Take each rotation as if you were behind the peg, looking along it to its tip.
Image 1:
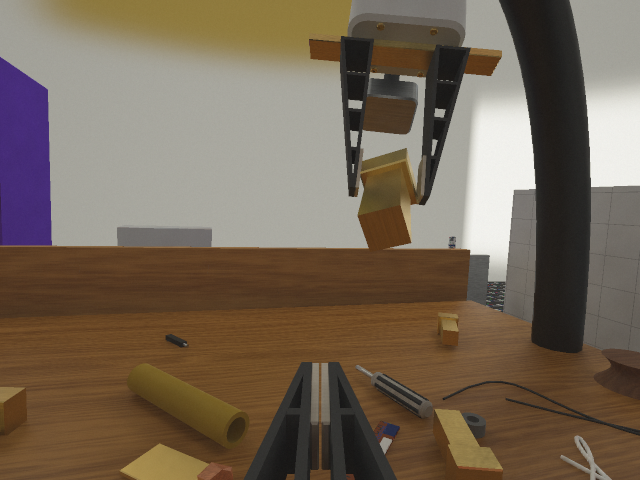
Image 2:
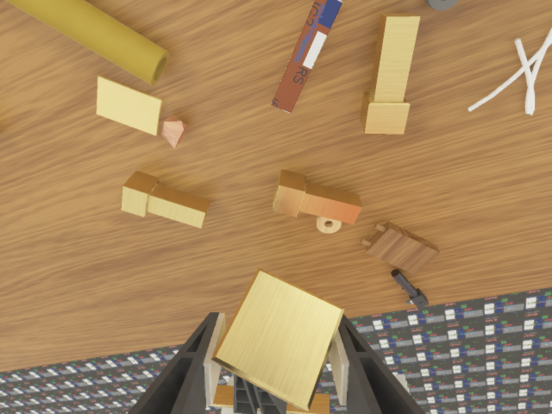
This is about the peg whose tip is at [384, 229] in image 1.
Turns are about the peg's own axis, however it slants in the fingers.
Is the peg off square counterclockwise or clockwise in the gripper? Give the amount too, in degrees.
Clockwise, 25.0 degrees
